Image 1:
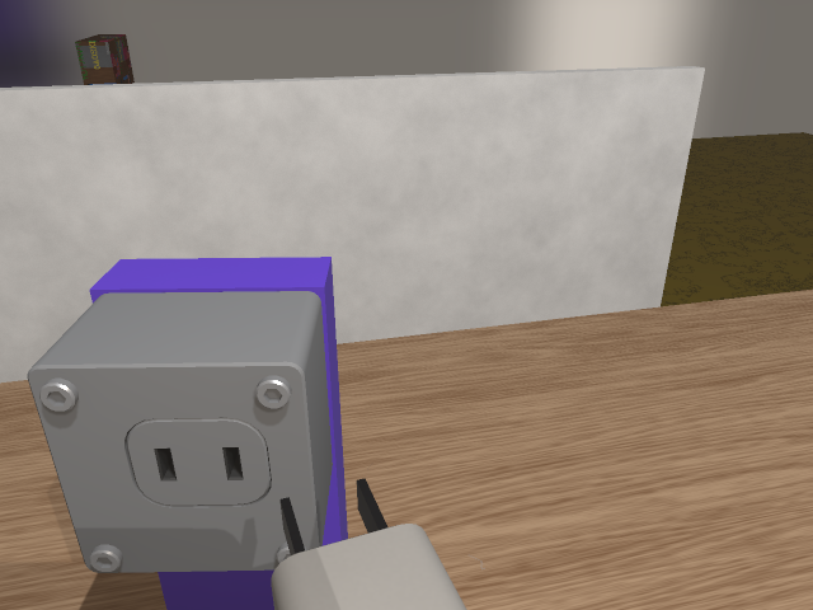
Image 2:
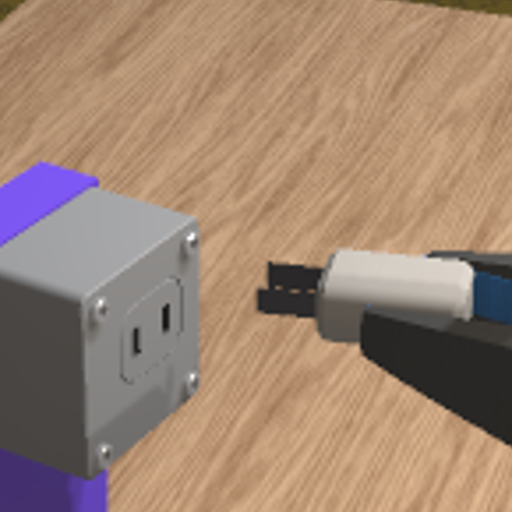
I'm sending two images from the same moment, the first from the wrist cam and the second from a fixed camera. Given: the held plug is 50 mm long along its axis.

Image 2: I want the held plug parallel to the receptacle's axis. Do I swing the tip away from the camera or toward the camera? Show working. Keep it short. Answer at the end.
If it were straight, the held plug would be seen about 63° from end-on
It's seen about 80° from end-on
Its rear end leans 80 - 63 = 17° away from the camera, so its tip points toward the camera
Answer: Away
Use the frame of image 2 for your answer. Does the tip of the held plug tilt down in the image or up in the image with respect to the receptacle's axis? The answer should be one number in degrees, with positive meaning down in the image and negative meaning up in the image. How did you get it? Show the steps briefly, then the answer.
Tip at (261, 286)
50 mm back along its center line: (466, 308)
If it were straight, that would be at (445, 344)
The difference has a component of 42.1 px up in the image
At about 4.24 px/mm, that's 42.1 / 4.24 = 9.9 mm
Its rear end leans asin(9.9 / 50) = 11° that way, so its tip points down in the image
Answer: 11
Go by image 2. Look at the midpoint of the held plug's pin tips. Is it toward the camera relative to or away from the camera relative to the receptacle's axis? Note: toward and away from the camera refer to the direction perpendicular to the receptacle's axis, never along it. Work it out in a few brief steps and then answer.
Image 2: tip at (261, 286), receptacle at (151, 330)
Image 1: tip at (323, 501), receptacle at (199, 464)
Let g be the gap along the axis, d the offset away from image 2's camera, and s the offset downward in image 2
s ≈ -18.1 mm
In image 2 it looks 22.0 mm out along the axis: 0.87 g + 0.48 d + 0.01 s = 22.0
In image 1 it looks 21.0 mm across the axis (right is positive): 0.99 d - 0.17 s = 21.0
Solving: g = 15.5 mm, d = 18.1 mm
Answer: Away
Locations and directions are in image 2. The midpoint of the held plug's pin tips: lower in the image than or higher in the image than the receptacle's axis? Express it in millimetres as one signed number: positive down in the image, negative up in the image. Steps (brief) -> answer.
Tip at (261, 286), receptacle at (151, 330)
Gap along the axis ≈ 15.2 mm
Pushed straight in, it lands at (208, 270)
Its miss has a component of 74.7 px up in the image
Scale that way ≈ 4.14 px/mm
Offset = 74.7 / 4.14 = 18.0 mm
Answer: -18.0
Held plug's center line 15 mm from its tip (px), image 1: (348, 569)
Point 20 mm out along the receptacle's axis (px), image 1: (165, 546)
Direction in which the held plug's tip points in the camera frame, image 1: [-0.35, -0.40, 0.85]
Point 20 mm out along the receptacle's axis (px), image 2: (222, 354)
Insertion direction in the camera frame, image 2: [-0.86, -0.26, 0.44]
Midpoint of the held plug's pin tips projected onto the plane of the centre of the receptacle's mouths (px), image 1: (331, 443)
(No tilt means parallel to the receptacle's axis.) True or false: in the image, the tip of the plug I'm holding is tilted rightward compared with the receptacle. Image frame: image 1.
False
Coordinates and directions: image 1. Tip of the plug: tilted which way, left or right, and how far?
18° to the left
